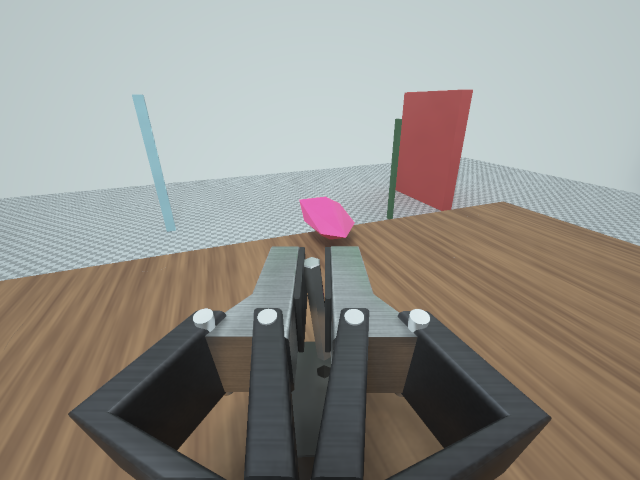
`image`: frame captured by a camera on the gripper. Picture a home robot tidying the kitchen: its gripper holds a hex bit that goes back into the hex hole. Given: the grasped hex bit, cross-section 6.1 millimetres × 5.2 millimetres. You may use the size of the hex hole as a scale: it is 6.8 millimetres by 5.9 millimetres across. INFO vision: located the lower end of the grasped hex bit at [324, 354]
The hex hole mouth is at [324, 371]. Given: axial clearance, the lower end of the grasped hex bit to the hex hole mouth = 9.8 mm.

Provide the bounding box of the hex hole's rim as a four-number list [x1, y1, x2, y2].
[317, 365, 331, 378]
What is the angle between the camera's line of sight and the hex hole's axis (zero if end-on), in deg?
41 degrees
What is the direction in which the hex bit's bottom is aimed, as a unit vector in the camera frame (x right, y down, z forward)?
[0.10, 0.84, 0.53]
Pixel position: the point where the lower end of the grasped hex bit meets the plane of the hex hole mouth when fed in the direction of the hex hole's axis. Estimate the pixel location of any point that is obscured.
[324, 372]
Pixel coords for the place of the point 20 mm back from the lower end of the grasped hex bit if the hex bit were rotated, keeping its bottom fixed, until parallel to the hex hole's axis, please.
[323, 314]
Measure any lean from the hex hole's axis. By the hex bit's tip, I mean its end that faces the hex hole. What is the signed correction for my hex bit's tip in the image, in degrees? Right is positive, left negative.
-5°
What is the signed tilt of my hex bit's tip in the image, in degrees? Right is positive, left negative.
5°
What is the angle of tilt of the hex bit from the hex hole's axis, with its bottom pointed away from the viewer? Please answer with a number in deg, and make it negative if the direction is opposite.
7
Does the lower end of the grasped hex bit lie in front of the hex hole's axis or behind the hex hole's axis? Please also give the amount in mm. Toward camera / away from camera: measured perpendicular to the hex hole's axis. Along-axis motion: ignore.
In front, 0.2 mm
